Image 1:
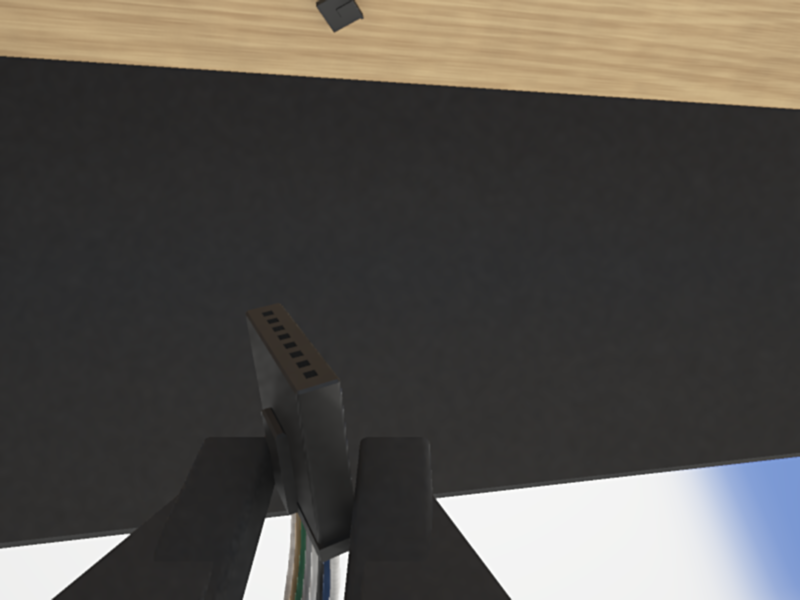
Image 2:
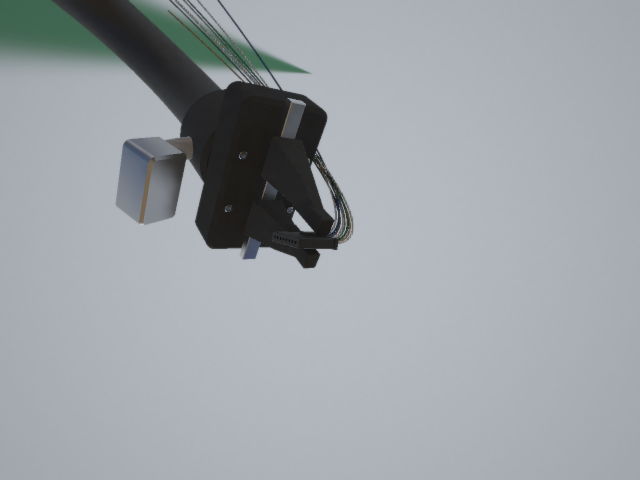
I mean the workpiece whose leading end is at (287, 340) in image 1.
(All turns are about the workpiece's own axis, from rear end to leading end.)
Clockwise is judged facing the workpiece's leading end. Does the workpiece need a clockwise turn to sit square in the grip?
Yes
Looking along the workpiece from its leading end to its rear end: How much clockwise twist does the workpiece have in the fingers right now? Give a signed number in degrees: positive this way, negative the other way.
-27
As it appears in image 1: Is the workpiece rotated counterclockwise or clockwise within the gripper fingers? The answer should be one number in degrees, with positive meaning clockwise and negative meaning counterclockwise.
-27
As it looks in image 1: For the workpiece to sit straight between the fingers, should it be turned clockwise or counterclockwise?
Clockwise
